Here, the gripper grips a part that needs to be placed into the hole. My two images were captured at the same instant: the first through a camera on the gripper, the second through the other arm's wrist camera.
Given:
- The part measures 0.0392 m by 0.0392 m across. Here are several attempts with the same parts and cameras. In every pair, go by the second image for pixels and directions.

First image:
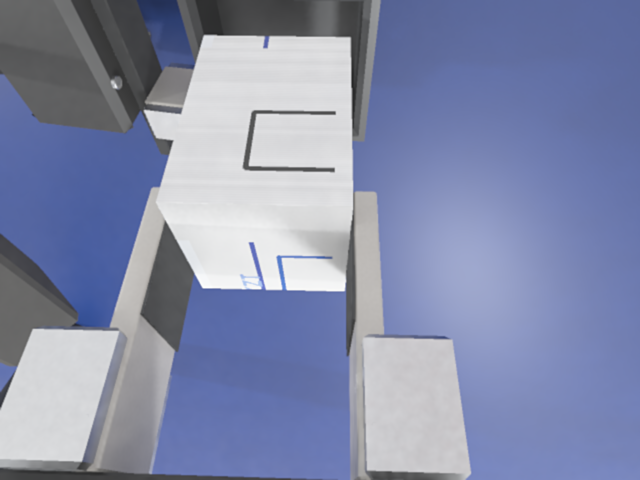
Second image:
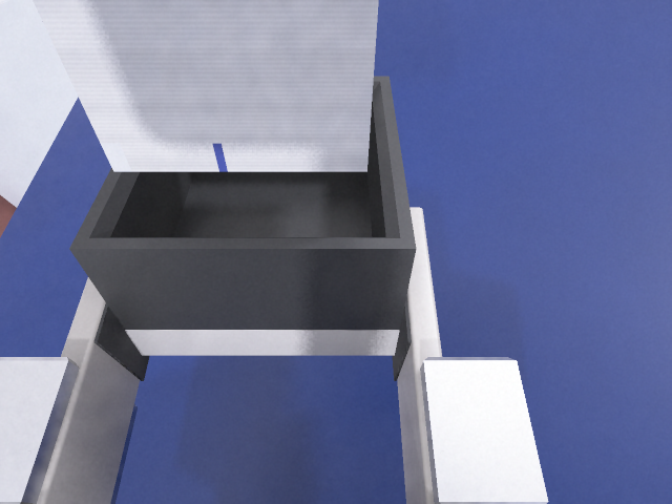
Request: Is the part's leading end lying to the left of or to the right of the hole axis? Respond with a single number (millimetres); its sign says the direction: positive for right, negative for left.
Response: 0
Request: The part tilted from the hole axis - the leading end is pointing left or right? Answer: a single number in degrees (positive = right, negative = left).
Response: 0
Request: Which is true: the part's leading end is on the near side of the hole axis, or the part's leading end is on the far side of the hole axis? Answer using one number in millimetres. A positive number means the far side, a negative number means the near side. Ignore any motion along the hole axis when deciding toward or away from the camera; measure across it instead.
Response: 0
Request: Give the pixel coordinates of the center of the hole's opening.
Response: (261, 145)
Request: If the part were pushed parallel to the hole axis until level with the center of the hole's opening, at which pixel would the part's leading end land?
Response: (261, 145)

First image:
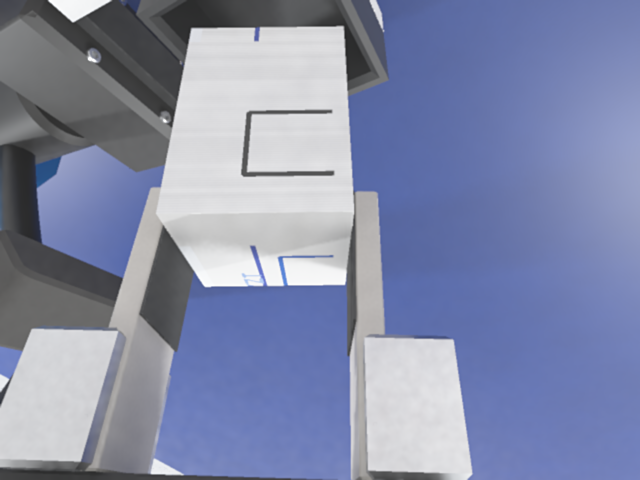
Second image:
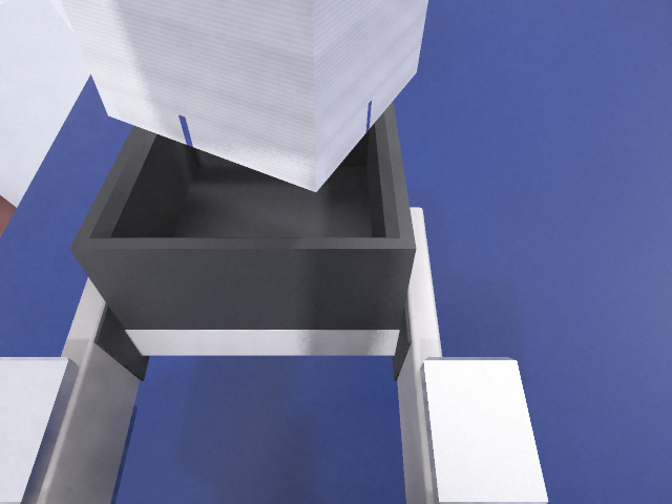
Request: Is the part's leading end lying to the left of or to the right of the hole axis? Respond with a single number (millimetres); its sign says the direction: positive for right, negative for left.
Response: 4
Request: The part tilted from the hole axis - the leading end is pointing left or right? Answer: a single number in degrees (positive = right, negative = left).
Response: -1
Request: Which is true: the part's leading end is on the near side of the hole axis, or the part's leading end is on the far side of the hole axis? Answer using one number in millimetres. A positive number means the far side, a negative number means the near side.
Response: -1
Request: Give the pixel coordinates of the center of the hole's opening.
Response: (261, 145)
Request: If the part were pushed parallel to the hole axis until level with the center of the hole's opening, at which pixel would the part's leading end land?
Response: (280, 147)

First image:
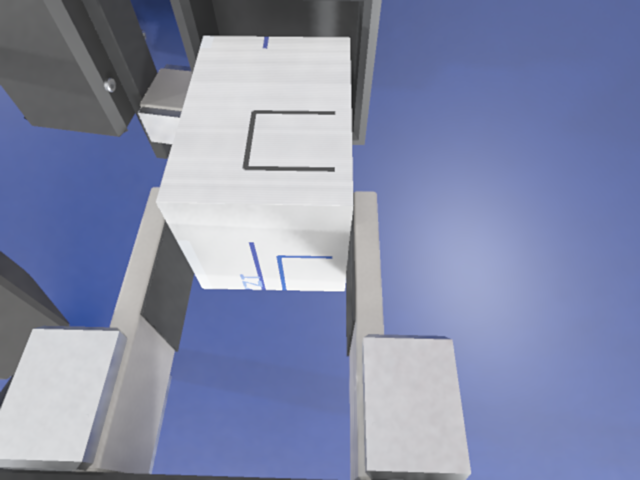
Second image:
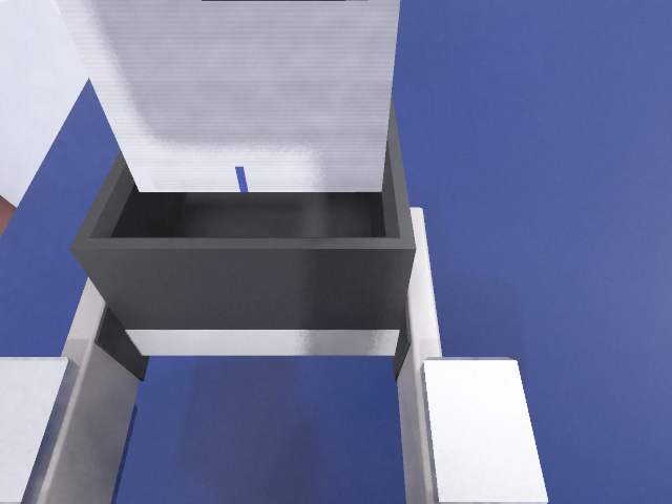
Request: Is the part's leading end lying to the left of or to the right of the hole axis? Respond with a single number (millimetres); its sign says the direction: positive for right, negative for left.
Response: 3
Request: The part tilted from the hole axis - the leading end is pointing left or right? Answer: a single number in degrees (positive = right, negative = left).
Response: 0
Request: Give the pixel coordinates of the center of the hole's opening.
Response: (261, 145)
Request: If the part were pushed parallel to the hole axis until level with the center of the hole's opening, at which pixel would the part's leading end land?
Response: (274, 144)

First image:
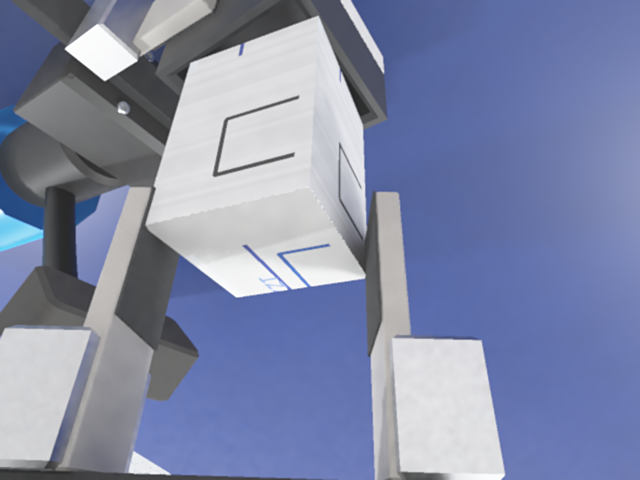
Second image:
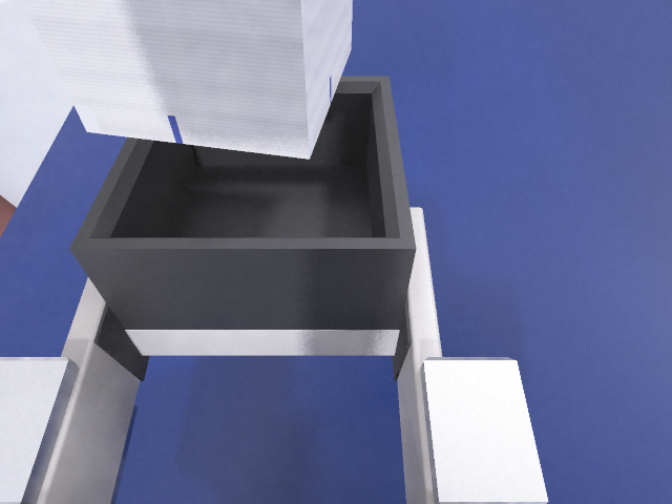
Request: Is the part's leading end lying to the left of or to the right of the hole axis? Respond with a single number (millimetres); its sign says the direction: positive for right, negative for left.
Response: -3
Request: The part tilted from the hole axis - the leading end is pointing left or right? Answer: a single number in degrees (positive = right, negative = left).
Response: 0
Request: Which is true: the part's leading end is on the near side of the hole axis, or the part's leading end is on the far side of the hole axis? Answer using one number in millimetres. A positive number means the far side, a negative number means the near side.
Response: 8
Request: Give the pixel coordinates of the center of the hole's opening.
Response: (261, 145)
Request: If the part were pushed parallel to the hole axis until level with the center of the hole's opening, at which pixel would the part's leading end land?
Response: (241, 125)

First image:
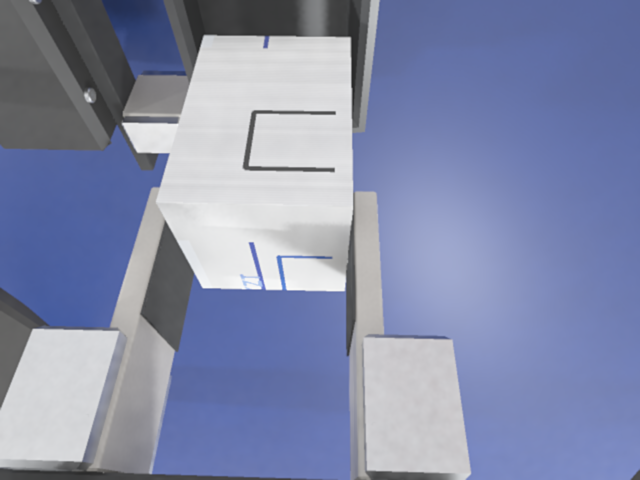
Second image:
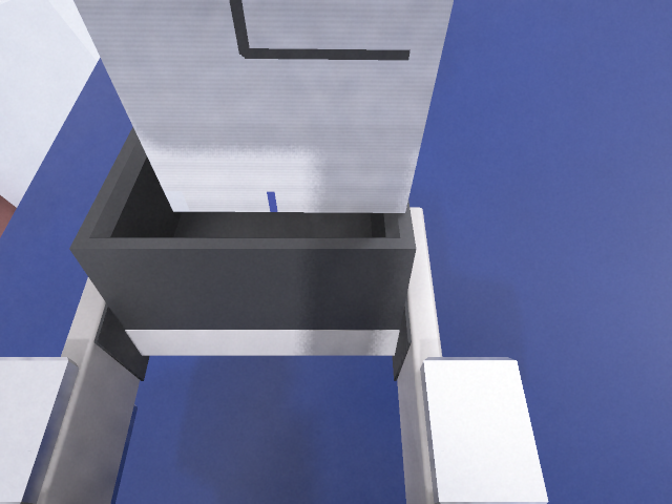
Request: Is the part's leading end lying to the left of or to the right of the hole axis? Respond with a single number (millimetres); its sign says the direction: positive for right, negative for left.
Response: 7
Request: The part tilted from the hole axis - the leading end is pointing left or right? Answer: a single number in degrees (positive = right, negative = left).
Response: 1
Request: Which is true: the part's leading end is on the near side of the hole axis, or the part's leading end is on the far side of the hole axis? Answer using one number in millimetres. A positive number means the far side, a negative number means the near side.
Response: -1
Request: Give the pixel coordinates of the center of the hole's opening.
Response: (261, 145)
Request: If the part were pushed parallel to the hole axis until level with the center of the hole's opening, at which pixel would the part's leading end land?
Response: (296, 145)

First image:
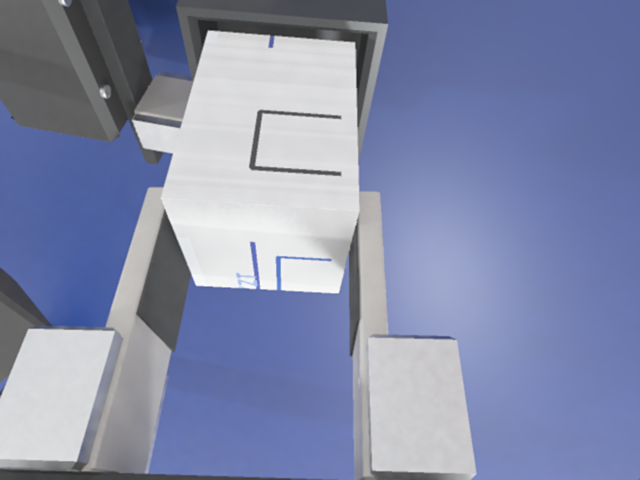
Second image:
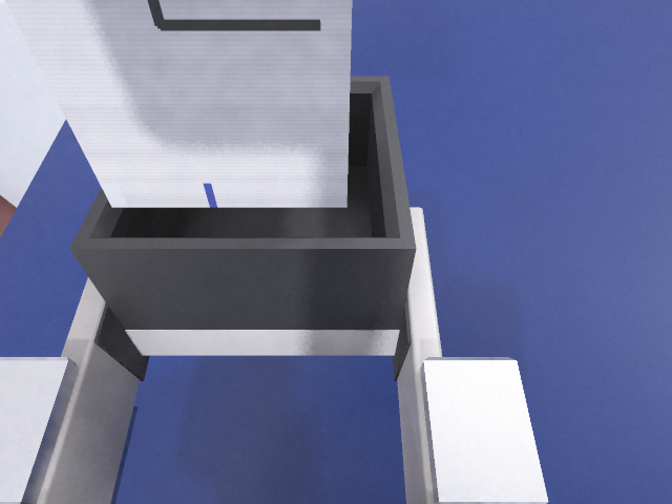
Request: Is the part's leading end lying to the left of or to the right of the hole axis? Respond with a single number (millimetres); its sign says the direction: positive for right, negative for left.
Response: -3
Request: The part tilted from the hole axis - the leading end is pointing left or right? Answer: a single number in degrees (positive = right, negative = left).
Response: 0
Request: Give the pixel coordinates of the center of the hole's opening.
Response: (261, 145)
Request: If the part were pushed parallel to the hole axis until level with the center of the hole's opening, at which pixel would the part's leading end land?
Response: (246, 145)
